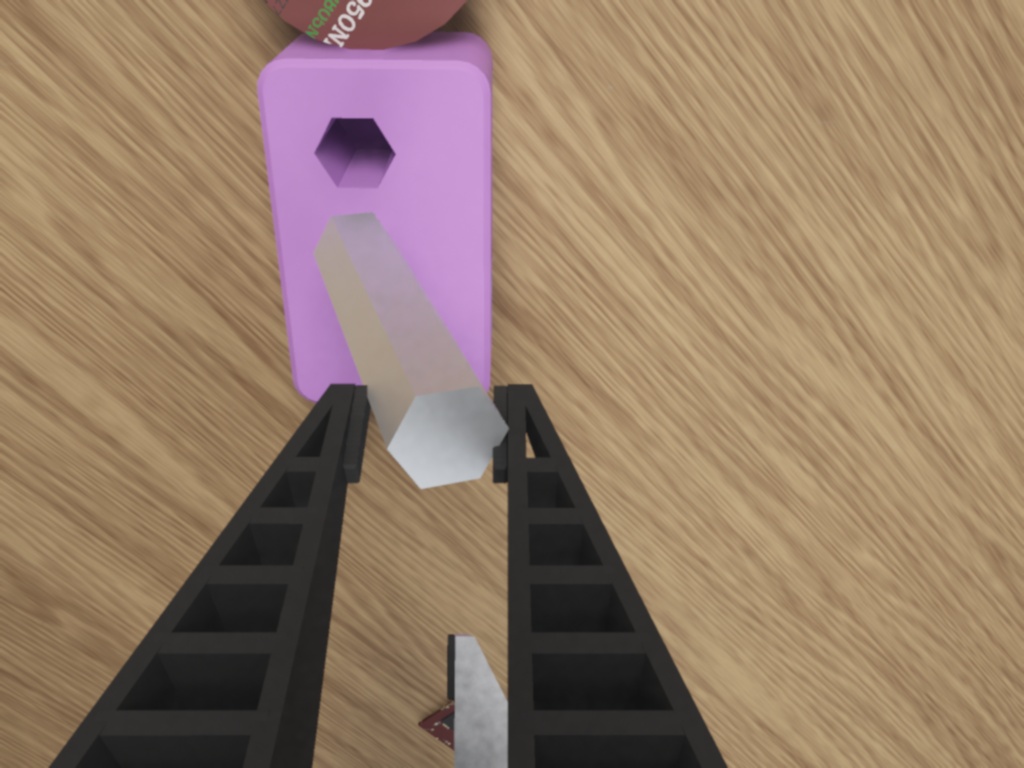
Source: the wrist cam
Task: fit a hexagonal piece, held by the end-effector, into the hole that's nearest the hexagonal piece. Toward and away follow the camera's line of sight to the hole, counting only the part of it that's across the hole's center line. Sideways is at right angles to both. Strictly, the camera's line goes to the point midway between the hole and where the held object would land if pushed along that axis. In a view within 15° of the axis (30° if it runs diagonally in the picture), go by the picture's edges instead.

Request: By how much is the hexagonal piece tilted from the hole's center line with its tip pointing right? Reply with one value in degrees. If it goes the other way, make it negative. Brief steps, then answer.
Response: Tip at (355, 248)
50 mm back along its center line: (398, 335)
If it were straight, that would be at (317, 347)
The difference has a component of 69.0 px right
At about 5.29 px/mm, that's 69.0 / 5.29 = 13.0 mm
Its tail end leans asin(13.0 / 50) = 15° that way, so its tip points left
Answer: -15

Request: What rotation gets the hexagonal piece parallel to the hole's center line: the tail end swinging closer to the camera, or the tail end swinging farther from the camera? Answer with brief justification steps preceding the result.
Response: Tip at (355, 248)
50 mm back along its center line: (398, 335)
If it were straight, that would be at (317, 347)
The difference has a component of 36.1 px closer to the camera
At about 4.58 px/mm, that's 36.1 / 4.58 = 7.9 mm
Its tail end leans asin(7.9 / 50) = 9° that way, so its tip points farther from the camera
Answer: Farther

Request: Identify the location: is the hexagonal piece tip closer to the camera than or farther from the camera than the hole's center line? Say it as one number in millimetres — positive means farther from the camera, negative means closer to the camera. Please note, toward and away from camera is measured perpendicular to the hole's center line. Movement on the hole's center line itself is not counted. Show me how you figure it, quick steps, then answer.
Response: Tip at (355, 248), hole at (355, 153)
Gap along the axis ≈ 23.6 mm
Pushed straight in, it lands at (367, 214)
Its miss has a component of 49.5 px farther from the camera
Scale that way ≈ 3.71 px/mm
Offset = 49.5 / 3.71 = 13.3 mm
Answer: 13.3

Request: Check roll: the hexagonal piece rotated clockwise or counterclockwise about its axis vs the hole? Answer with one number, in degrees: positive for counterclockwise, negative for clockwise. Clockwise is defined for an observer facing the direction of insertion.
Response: 0
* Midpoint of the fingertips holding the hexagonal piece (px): (432, 392)
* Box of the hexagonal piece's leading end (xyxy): [315, 212, 393, 283]
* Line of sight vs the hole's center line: 18°
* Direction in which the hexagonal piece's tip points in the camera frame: [-0.31, -0.46, 0.83]
